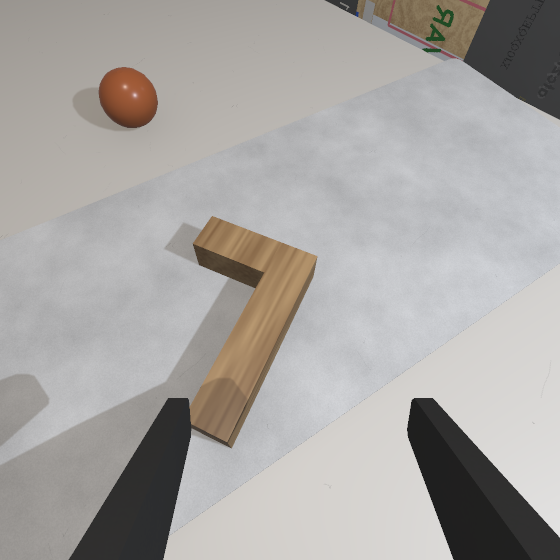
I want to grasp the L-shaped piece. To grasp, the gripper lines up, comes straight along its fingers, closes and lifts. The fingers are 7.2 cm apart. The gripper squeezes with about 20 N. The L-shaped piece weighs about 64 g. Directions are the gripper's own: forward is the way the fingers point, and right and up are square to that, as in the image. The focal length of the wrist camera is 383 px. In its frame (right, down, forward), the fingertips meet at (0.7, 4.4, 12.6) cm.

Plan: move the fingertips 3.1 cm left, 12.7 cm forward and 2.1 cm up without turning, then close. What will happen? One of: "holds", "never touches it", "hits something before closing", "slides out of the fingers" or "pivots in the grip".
hits something before closing

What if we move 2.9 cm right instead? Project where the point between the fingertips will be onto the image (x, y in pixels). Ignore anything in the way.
(386, 414)

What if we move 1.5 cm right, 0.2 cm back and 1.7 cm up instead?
(352, 374)

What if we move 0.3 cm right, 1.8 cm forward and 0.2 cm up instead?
(306, 379)
